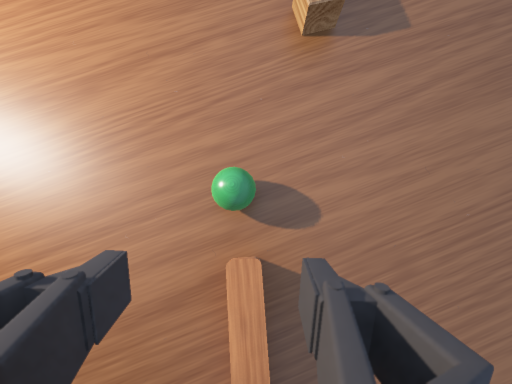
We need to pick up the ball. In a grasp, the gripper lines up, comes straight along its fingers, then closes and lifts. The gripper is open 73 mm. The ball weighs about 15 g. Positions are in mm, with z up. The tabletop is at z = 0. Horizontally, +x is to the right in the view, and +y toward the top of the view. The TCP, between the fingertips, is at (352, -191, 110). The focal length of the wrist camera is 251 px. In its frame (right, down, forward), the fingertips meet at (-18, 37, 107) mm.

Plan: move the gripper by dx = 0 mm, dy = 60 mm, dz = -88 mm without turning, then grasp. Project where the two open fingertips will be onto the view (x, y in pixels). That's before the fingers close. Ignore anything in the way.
(189, 185) and (278, 188)

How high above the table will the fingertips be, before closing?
22 mm

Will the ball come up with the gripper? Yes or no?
Yes

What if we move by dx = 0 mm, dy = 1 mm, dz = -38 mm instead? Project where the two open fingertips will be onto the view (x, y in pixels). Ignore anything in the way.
(162, 266) and (288, 271)

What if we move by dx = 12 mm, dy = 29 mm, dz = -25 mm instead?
(178, 214) and (311, 219)
